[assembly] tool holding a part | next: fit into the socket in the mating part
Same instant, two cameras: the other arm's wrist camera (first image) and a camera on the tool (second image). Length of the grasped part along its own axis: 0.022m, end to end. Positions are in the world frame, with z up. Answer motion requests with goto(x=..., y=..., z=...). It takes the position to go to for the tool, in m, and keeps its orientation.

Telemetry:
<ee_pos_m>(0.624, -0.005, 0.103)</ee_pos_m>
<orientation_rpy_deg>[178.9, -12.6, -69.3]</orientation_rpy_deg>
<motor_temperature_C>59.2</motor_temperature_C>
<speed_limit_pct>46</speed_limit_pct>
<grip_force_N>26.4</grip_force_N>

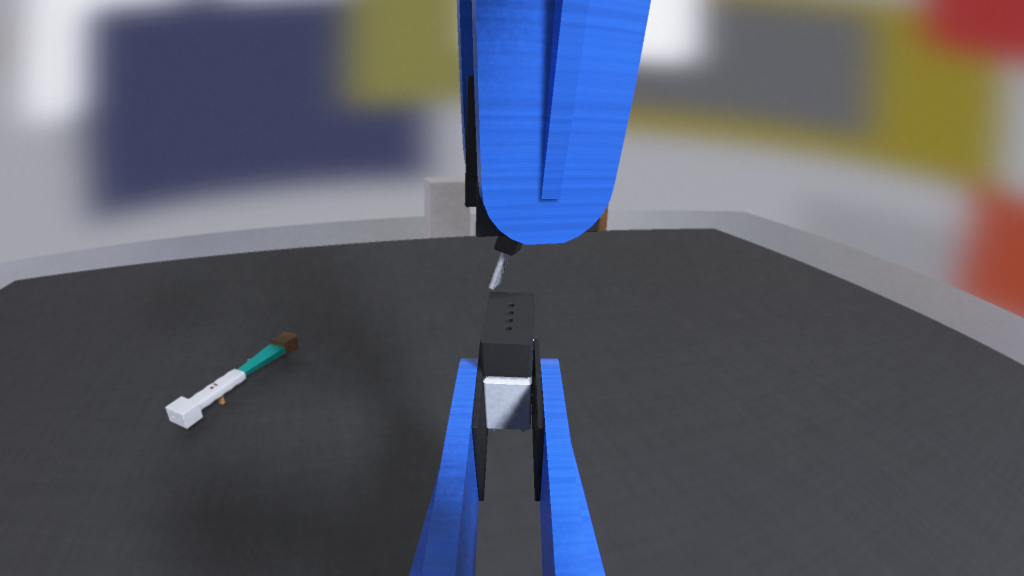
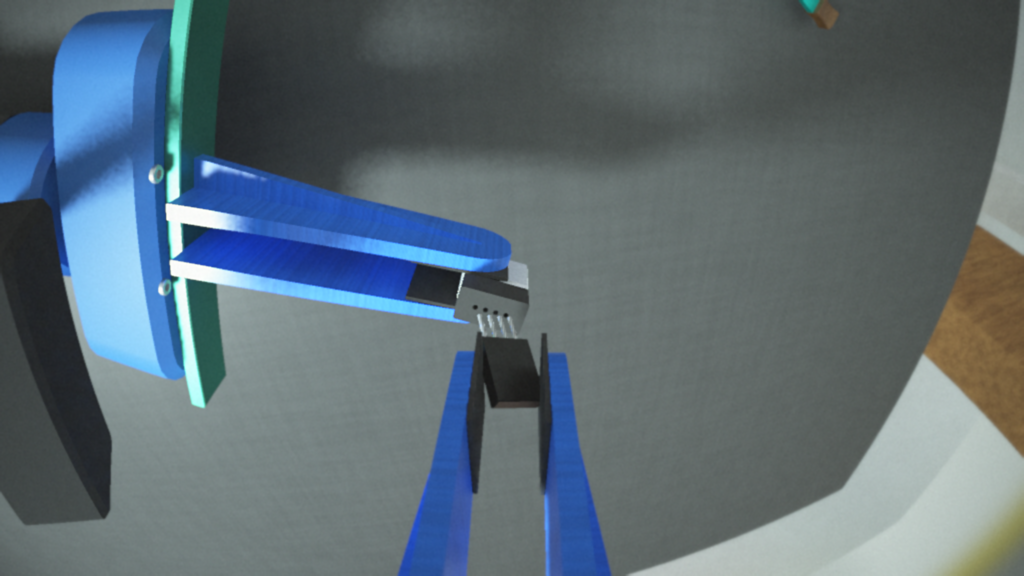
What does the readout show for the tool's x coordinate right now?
0.624
